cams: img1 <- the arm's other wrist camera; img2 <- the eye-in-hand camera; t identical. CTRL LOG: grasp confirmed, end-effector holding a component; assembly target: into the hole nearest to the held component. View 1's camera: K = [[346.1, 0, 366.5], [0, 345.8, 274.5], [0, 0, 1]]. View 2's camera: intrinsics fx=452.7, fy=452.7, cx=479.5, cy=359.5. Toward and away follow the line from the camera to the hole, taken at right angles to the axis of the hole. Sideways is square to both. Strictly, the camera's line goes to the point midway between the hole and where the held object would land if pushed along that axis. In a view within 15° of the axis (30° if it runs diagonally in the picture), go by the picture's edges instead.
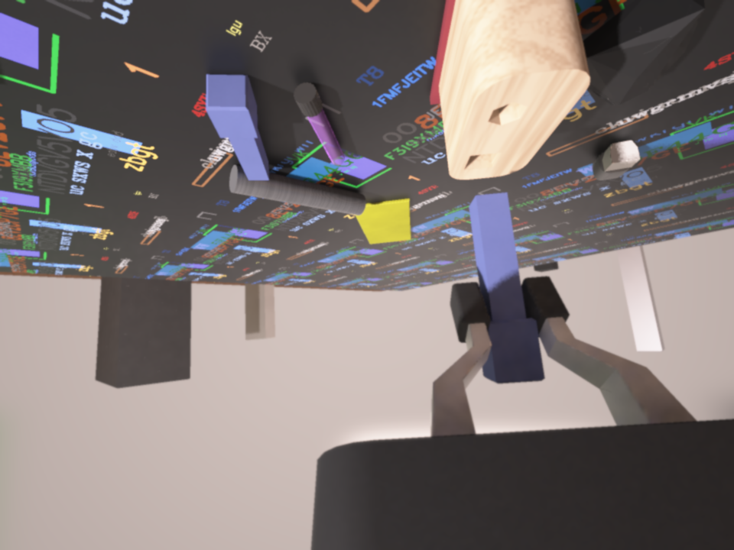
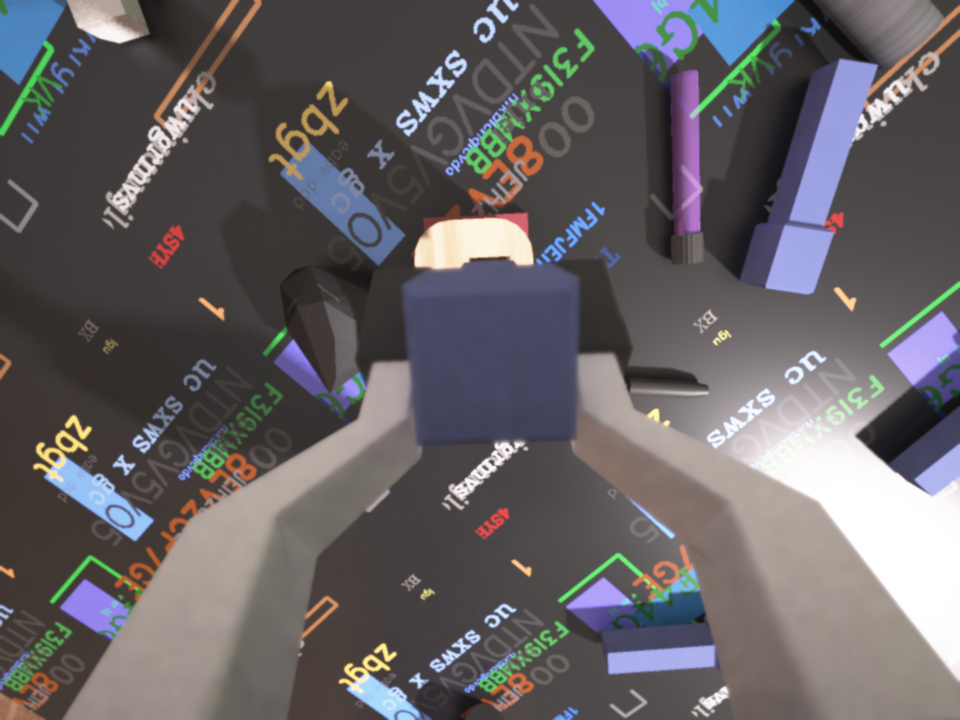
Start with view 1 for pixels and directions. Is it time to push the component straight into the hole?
Yes. It's lined up and straight, so guide it straight in.
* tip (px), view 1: [487, 199]
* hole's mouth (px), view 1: [481, 161]
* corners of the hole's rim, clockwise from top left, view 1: [470, 155], [501, 152], [492, 167], [463, 170]
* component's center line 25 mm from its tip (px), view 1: [495, 259]
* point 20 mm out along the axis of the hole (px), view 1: [488, 207]
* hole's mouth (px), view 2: [489, 278]
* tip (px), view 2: [489, 285]
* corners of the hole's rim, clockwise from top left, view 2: [466, 257], [510, 255], [511, 299], [469, 301]
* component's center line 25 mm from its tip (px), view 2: [490, 300]
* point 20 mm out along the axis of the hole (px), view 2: [489, 287]
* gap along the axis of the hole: 17 mm
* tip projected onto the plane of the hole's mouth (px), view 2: [489, 278]
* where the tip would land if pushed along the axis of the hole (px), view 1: [481, 161]
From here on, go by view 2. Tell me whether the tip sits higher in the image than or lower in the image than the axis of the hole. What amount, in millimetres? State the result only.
0 mm
